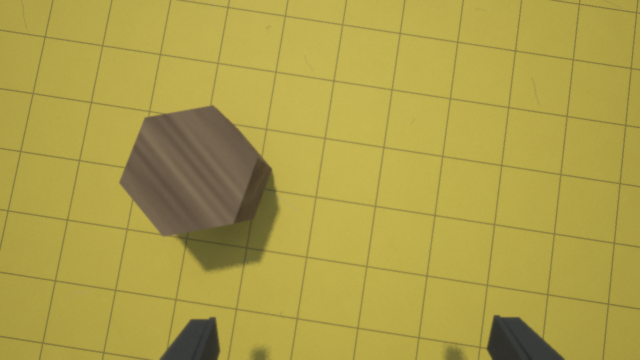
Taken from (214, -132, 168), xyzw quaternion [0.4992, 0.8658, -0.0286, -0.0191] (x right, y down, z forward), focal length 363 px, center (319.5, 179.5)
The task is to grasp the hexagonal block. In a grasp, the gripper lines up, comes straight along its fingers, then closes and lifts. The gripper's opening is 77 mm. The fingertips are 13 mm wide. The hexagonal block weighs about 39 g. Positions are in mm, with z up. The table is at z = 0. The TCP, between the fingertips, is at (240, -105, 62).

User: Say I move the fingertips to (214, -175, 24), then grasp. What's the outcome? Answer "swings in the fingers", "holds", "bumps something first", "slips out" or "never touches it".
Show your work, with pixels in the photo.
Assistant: Open fingertips: (127, 150) and (320, 149)
Their height above the table: 24 mm
Way in: clear.
The fingers overlap it by 21 mm from their tips.
Width at the pads: 47 mm
Once gripped, the pads press on it head-on.
Weight: about 39 g
Center of mass: (206, 174)
The pads can hold that.
Answer: holds

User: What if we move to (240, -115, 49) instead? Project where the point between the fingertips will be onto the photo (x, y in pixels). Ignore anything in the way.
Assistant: (320, 300)

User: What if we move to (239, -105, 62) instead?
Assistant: (356, 328)

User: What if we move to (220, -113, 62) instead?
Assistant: (362, 255)

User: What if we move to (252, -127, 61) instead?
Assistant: (266, 330)
